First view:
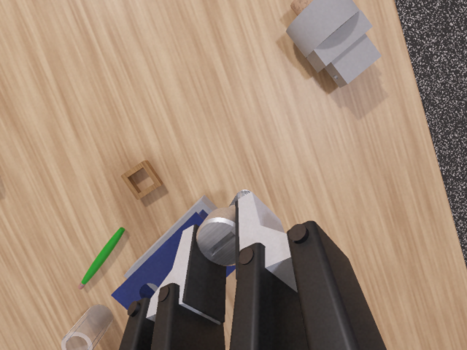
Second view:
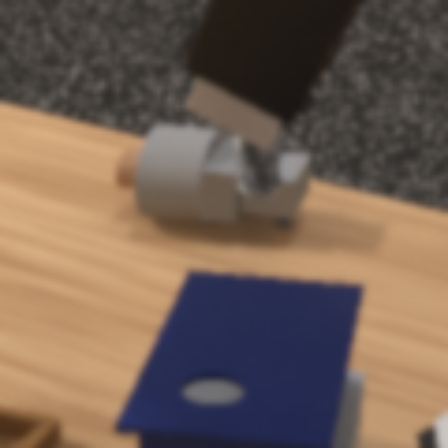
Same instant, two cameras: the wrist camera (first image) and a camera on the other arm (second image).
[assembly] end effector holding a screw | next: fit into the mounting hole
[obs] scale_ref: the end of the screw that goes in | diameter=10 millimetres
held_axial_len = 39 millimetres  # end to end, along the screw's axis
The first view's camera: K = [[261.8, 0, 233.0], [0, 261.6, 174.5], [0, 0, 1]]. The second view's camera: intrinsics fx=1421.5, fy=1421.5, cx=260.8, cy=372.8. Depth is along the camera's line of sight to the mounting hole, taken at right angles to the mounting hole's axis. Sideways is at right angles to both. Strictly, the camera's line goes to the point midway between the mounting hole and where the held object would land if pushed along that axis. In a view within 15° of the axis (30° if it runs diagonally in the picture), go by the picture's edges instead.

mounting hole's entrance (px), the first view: (149, 293)
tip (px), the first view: (246, 198)
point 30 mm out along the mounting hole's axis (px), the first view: (127, 333)
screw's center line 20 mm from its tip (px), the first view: (235, 218)
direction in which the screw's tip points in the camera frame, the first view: [0.26, -0.31, 0.91]
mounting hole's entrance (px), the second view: (213, 388)
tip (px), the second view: (260, 184)
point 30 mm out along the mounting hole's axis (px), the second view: (215, 230)
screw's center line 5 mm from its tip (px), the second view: (259, 166)
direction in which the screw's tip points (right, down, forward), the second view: [0.06, 0.69, 0.72]
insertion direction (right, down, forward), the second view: [-0.03, 0.88, 0.47]
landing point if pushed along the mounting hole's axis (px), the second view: (259, 229)
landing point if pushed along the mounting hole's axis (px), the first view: (245, 194)
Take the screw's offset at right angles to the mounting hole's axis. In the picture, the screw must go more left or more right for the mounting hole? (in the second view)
More left
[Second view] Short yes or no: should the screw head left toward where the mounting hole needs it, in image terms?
Yes
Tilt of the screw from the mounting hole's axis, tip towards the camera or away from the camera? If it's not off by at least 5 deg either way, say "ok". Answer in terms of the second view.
away
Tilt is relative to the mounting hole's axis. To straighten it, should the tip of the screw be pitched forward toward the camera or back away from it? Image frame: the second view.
The tip should be pitched forward toward the camera.
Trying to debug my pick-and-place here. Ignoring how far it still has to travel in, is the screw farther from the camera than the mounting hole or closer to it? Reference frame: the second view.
Farther
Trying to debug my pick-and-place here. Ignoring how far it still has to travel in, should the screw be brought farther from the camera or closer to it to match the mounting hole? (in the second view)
Closer
